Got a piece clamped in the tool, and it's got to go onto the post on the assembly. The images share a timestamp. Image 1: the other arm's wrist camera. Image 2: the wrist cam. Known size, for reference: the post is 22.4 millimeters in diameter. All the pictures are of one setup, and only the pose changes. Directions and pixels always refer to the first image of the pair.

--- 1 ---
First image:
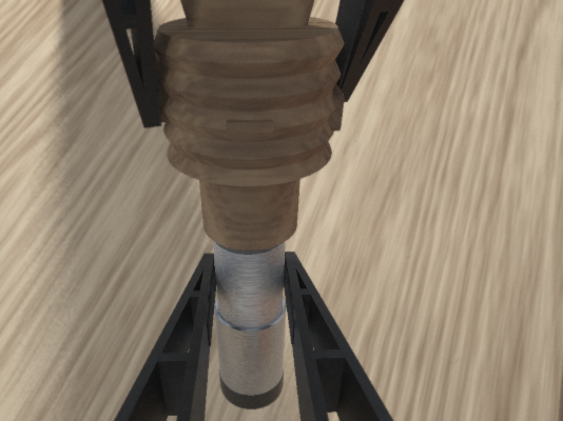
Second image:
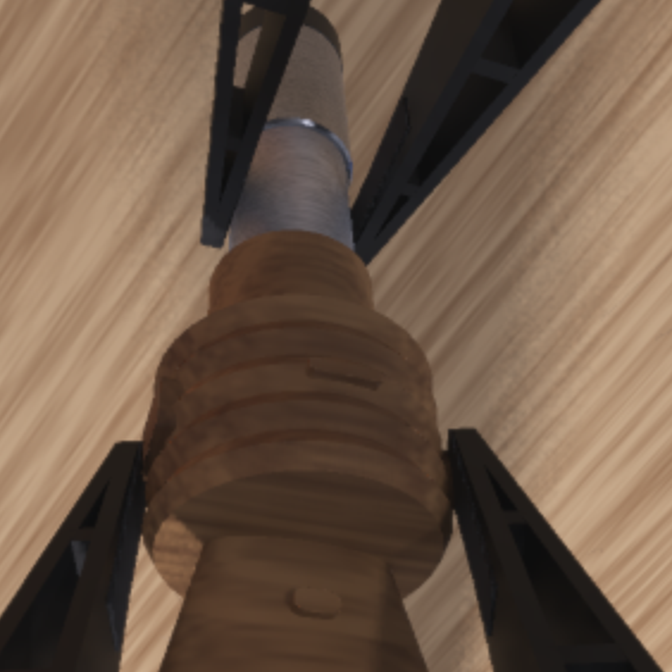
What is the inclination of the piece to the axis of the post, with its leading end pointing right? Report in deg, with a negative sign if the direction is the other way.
-0.2
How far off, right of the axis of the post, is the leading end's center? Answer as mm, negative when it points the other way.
0
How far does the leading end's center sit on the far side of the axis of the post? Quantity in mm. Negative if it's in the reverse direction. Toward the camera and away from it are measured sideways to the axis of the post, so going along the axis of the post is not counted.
0

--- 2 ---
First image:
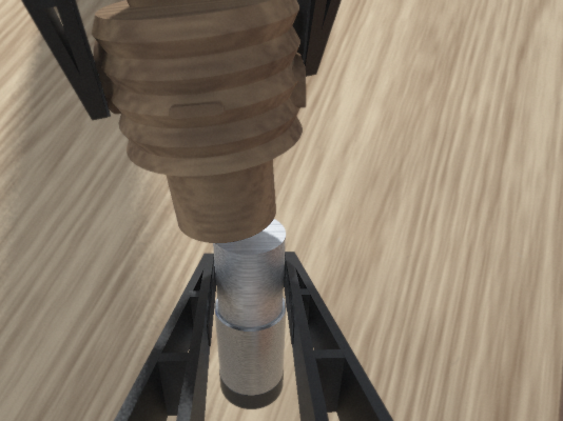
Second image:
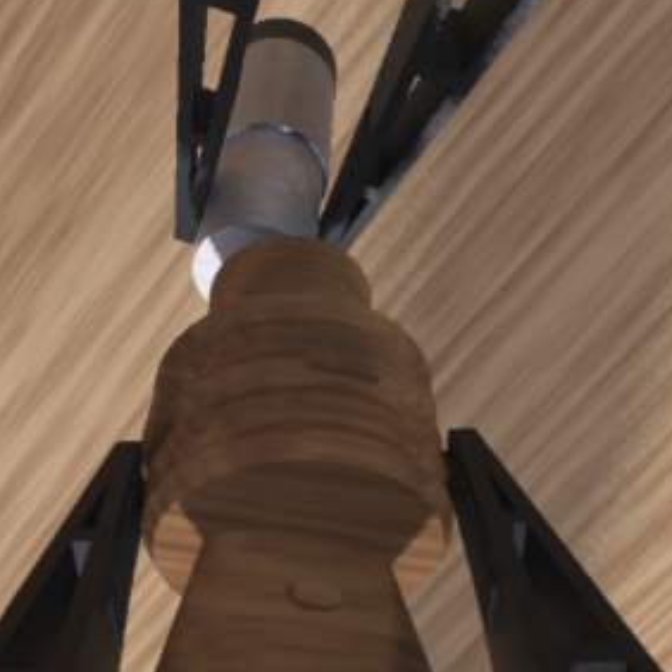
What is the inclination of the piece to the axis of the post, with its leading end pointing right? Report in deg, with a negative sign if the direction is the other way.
4.9
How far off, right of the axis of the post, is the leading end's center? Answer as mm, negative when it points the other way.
-6
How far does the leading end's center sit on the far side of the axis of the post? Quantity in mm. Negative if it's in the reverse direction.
-4
